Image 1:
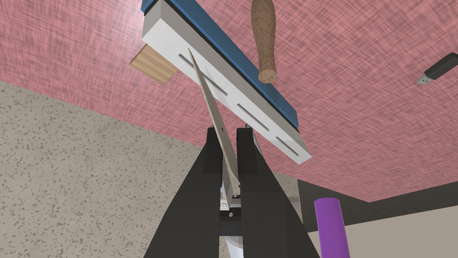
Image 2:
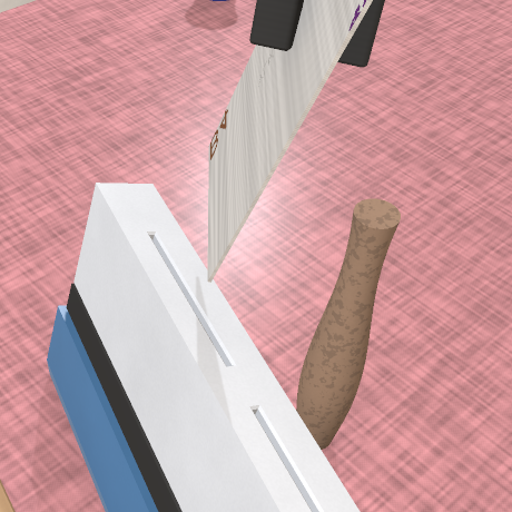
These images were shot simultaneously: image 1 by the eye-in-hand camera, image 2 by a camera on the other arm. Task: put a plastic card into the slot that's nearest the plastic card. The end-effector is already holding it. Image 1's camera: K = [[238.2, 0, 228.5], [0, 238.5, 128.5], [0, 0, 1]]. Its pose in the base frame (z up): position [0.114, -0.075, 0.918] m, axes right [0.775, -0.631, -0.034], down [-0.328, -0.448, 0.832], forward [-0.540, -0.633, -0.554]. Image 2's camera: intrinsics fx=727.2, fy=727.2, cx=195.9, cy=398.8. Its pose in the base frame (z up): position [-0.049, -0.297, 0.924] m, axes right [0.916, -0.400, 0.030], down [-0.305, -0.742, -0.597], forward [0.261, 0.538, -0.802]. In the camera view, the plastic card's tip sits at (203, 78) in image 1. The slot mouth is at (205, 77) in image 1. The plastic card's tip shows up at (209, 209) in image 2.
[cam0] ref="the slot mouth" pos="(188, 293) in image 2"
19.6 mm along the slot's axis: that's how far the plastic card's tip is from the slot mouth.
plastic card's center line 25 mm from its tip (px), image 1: (212, 103)
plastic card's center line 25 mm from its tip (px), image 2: (247, 136)
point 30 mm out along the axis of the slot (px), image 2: (222, 202)
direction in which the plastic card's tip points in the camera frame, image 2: [-0.36, 0.52, 0.78]
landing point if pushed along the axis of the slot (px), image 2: (189, 266)
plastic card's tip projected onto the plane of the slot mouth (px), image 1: (200, 63)
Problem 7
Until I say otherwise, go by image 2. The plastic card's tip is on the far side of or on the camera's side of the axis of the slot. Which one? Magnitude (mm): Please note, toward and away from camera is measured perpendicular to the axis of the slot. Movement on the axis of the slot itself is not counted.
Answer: 13 mm to the far side
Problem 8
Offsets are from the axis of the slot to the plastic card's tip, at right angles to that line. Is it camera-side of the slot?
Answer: No.
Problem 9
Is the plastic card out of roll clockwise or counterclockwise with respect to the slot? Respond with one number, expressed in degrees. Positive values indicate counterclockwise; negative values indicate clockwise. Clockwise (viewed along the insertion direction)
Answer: -23
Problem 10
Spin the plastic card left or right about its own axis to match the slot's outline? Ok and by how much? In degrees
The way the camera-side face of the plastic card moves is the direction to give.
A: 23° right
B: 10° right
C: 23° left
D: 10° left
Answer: A
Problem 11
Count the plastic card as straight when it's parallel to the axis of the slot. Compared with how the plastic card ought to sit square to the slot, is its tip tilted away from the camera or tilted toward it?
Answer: Away from the camera
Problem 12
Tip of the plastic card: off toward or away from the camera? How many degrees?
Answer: Away, 8°
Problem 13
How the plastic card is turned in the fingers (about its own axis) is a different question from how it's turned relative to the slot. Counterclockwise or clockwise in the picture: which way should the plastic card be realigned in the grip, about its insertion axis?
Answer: clockwise
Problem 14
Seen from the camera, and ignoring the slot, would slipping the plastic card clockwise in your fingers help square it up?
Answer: Yes
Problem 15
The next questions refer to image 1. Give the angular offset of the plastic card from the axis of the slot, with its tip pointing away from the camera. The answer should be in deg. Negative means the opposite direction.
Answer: -8
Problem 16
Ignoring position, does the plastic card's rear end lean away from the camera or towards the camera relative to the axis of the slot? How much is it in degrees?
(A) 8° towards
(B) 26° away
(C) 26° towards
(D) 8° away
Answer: D
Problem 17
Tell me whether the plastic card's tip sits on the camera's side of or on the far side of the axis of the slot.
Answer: camera's side
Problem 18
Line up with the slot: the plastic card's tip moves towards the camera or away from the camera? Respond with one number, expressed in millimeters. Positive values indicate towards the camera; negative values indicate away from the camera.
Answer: -13
